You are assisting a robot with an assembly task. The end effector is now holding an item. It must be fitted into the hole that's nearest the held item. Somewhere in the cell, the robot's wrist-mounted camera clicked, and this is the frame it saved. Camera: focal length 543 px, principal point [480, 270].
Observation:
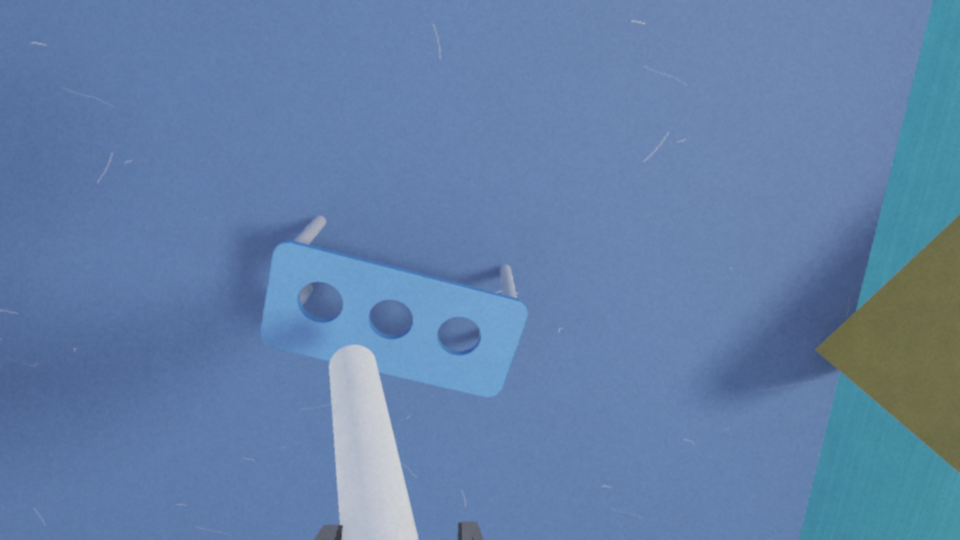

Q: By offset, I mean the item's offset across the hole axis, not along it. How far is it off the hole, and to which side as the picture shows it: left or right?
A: 7.5 mm to the left
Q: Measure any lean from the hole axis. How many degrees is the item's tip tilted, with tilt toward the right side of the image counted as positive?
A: -13°
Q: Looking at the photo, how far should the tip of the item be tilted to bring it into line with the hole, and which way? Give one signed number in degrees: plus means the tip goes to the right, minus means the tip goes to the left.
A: 13°
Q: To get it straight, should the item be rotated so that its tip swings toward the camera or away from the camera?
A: Toward the camera
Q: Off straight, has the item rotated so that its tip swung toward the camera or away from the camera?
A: Away from the camera
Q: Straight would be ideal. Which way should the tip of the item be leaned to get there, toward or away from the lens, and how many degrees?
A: Toward the lens, 8°
